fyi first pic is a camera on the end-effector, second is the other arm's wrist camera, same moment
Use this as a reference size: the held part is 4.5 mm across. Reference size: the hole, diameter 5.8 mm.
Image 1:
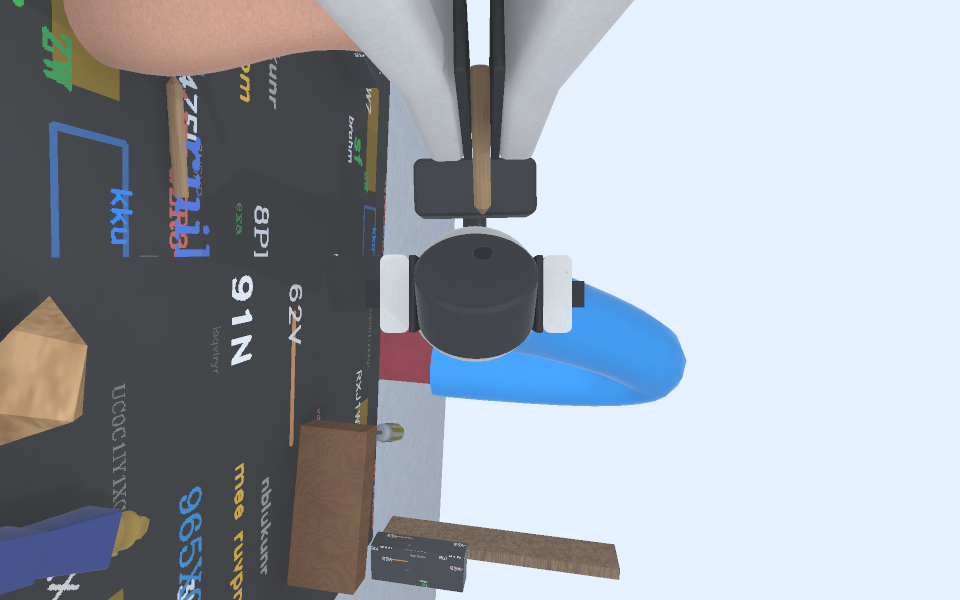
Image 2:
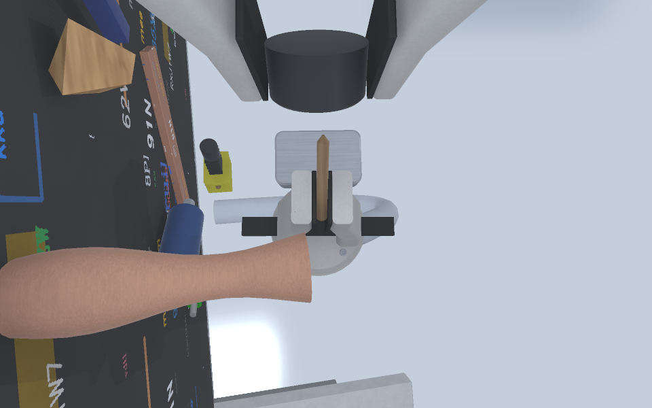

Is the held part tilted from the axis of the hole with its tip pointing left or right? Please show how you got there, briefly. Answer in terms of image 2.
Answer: Tip at (323, 135)
30 mm back along its center line: (321, 203)
If it were straight, that would be at (324, 202)
The difference has a component of 2.2 px left
At about 2.46 px/mm, that's 2.2 / 2.46 = 0.9 mm
Its back end leans asin(0.9 / 30) = 2° that way, so its tip points right
Final answer: right
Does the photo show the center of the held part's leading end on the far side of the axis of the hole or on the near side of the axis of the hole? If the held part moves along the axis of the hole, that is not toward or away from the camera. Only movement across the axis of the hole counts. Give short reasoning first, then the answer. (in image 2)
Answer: Image 2: tip at (323, 135), hole at (323, 101)
Image 1: tip at (482, 213), hole at (482, 252)
Let g be the gap along the axis, d the offset away from image 2's camera, and s the offset to the right in image 2
s ≈ -0.1 mm
In image 2 it looks 11.3 mm out along the axis: 0.93 g - 0.37 d = 11.3
In image 1 it looks 10.4 mm out along the axis: 0.79 g - 0.61 d + 0.02 s = 10.4
Solving: g = 11.1 mm, d = -2.7 mm
Final answer: near side
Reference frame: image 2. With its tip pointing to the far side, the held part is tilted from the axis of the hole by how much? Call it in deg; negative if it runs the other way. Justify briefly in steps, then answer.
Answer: Tip at (323, 135)
30 mm back along its center line: (321, 203)
If it were straight, that would be at (324, 202)
The difference has a component of 1.0 px to the near side
At about 1.51 px/mm, that's 1.0 / 1.51 = 0.7 mm
Its back end leans asin(0.7 / 30) = 1° that way, so its tip points to the far side
Final answer: 1
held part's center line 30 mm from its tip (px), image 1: (480, 101)
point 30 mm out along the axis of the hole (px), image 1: (484, 152)
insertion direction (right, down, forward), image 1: [-0.01, 0.74, 0.67]
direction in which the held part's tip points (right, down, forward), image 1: [0.02, 0.75, 0.66]
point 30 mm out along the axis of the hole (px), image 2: (324, 175)
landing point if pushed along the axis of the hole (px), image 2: (322, 104)
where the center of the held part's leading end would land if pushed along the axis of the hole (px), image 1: (482, 246)
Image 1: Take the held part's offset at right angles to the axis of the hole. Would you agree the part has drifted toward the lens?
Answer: No
